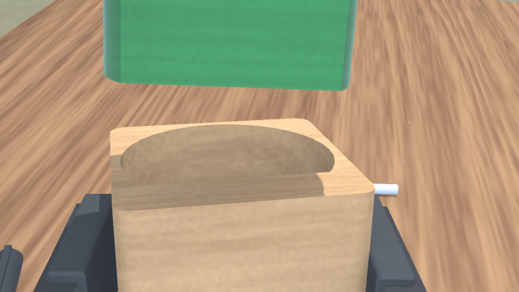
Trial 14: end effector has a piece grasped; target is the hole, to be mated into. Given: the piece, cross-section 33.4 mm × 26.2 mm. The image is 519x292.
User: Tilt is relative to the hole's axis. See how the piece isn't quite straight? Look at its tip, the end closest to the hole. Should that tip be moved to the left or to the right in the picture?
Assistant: Right

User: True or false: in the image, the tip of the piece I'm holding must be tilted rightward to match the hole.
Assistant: True

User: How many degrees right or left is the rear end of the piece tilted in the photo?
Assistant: 3° right.

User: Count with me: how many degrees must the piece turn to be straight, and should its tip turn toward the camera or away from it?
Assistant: 5 degrees, away from the camera.

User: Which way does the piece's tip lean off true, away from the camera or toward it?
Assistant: Toward

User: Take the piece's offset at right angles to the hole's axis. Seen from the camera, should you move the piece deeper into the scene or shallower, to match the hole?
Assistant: Deeper

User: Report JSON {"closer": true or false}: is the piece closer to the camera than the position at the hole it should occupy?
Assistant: {"closer": true}

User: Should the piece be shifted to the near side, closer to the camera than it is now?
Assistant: No
